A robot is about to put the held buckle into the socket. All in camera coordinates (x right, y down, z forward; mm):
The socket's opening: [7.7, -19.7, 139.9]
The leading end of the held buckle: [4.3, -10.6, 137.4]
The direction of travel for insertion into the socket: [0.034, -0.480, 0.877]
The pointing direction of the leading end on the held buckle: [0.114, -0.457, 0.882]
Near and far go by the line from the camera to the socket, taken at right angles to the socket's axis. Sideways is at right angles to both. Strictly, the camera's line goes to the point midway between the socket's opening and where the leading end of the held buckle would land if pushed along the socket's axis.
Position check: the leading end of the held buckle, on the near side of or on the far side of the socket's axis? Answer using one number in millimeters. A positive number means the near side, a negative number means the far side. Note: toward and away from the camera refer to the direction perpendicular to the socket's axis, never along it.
-6.7

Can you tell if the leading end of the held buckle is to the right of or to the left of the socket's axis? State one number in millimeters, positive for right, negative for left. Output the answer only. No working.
-3.4

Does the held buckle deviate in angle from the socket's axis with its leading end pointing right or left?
right

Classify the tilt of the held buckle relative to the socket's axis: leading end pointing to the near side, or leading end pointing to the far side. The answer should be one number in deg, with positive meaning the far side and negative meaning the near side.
1
